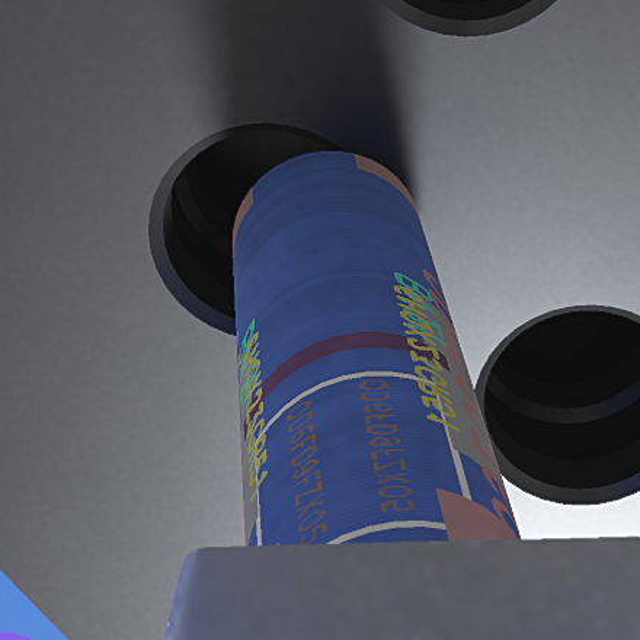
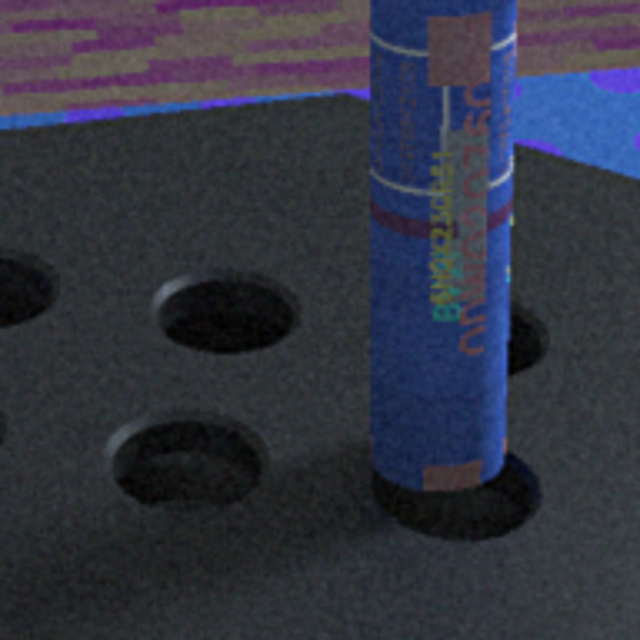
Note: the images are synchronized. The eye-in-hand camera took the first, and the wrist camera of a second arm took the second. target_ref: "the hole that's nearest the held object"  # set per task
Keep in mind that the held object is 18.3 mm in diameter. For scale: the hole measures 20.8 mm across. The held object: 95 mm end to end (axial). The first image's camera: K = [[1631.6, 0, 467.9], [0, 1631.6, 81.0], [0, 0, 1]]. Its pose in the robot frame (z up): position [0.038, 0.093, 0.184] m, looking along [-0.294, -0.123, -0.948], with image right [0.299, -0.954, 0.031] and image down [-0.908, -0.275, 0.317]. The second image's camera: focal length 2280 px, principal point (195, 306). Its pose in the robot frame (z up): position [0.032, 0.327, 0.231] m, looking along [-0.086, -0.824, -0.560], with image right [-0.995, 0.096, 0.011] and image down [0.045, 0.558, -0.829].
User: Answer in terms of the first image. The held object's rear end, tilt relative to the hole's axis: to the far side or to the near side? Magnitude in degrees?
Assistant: 1° to the near side
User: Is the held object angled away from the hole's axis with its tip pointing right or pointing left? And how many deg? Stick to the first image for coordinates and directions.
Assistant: 7° left
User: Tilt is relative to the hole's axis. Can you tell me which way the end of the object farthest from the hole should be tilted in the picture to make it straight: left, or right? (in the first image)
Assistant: Left
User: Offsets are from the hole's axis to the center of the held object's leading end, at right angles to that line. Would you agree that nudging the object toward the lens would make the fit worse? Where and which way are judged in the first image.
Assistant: Yes
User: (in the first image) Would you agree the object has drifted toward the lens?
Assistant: Yes
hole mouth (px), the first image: (267, 234)
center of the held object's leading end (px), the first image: (327, 239)
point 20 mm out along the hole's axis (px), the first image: (247, 328)
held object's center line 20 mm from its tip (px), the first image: (344, 333)
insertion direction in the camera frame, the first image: [-0.03, -0.32, 0.95]
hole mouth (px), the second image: (456, 487)
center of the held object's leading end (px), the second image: (437, 455)
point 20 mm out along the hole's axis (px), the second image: (468, 368)
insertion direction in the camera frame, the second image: [-0.01, 0.83, 0.56]
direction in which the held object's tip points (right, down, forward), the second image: [0.04, 0.89, 0.46]
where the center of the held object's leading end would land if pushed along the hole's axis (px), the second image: (436, 462)
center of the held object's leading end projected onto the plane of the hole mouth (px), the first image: (328, 233)
